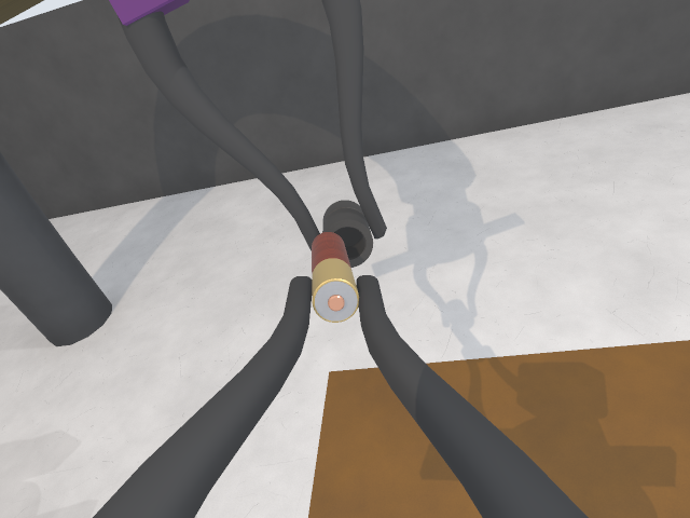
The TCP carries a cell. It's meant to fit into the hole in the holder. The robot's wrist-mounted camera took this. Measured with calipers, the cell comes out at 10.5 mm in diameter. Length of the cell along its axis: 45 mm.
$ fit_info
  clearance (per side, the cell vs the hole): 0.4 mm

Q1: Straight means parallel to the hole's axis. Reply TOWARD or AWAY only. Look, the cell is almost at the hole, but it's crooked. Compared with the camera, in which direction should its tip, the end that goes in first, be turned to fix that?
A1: TOWARD
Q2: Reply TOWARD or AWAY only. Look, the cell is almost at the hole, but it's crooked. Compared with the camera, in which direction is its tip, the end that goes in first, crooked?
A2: AWAY
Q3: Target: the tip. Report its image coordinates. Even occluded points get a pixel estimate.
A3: x=328, y=247
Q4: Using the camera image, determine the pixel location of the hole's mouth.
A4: x=347, y=244
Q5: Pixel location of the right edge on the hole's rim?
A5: x=365, y=243
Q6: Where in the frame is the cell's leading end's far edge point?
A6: x=329, y=262
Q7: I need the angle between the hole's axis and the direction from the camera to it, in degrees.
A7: 19
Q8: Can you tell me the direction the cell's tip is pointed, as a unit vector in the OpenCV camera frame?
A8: [-0.07, -0.30, 0.95]
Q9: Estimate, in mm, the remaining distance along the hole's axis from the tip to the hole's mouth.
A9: 2 mm
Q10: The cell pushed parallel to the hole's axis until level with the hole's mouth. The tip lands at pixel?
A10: x=328, y=245
